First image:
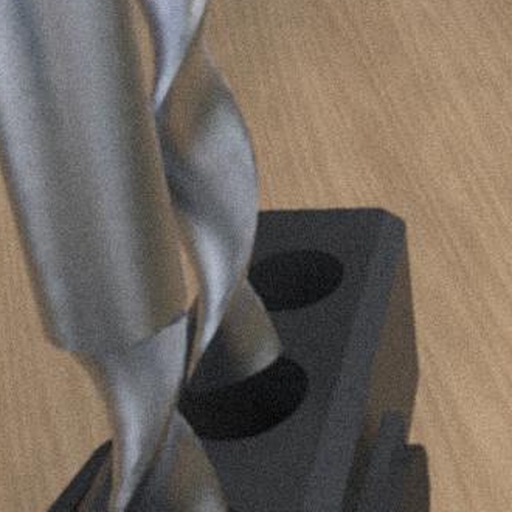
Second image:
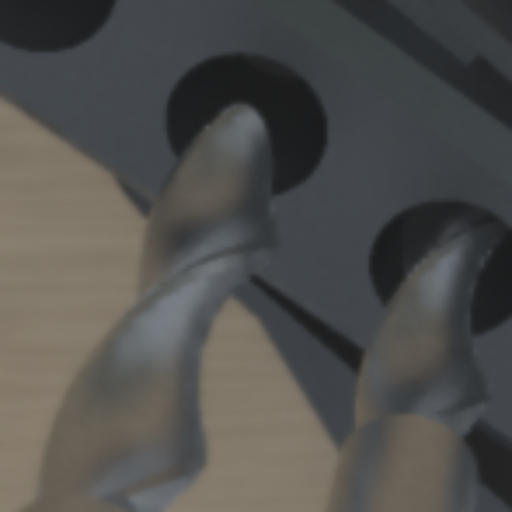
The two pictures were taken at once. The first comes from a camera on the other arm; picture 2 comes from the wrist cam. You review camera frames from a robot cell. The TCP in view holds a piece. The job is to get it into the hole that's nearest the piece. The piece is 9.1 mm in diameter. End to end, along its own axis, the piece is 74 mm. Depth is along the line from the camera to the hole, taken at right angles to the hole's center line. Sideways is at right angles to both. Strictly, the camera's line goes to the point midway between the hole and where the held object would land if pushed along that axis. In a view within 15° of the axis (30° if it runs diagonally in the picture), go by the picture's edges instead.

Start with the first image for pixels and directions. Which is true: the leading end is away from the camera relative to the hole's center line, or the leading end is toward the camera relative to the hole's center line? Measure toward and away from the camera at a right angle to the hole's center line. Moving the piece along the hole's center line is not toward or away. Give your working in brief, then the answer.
The first image: leading end at (235, 367), hole at (243, 394)
The second image: leading end at (244, 159), hole at (246, 126)
Let g be the gap along the axis, d the offset away from the first image's camera, and s the offset to the right in the first image
s ≈ -0.3 mm
In the first image it looks 2.5 mm out along the axis: 0.78 g + 0.62 d = 2.5
In the second image it looks 0.8 mm across the axis (right is positive): -0.99 d - 0.11 s = 0.8
Solving: g = 3.8 mm, d = -0.8 mm
Answer: toward

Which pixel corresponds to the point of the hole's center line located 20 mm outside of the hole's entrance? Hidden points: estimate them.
(211, 208)

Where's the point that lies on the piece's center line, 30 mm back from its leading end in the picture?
(182, 63)

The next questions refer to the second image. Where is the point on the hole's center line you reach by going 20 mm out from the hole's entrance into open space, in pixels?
(182, 282)

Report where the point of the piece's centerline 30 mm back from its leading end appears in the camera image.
(137, 424)

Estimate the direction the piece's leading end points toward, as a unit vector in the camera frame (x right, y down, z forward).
[0.05, -0.35, 0.94]

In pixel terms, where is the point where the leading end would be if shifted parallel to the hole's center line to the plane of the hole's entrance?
(255, 133)

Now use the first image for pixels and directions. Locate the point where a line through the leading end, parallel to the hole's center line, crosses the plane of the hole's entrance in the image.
(241, 400)

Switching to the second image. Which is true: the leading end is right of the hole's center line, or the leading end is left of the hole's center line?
right
